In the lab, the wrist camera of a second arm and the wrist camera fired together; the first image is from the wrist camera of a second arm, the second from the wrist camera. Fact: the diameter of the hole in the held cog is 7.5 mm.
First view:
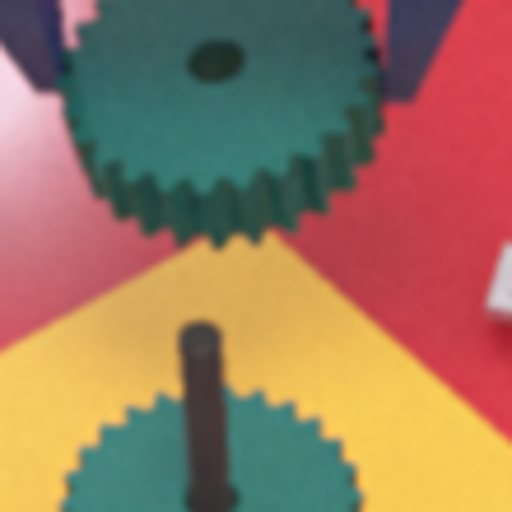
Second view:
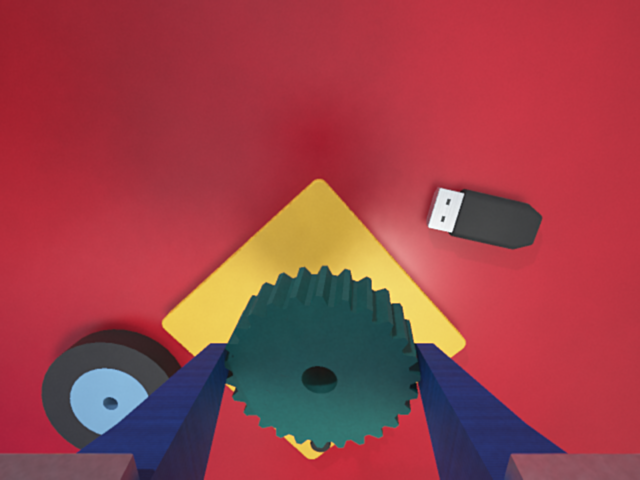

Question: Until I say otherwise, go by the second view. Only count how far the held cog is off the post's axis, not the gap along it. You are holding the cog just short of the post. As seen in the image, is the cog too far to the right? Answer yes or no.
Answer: Yes
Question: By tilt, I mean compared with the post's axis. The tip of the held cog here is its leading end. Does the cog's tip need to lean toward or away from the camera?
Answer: It needs to lean away from the camera.
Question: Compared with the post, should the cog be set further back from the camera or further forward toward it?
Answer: Further back
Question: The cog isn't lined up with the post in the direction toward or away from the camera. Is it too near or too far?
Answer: Too near
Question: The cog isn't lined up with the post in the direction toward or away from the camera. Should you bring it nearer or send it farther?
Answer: Farther
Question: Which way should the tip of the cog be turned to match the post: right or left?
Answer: Left
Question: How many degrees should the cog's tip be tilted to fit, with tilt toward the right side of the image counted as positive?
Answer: -6°
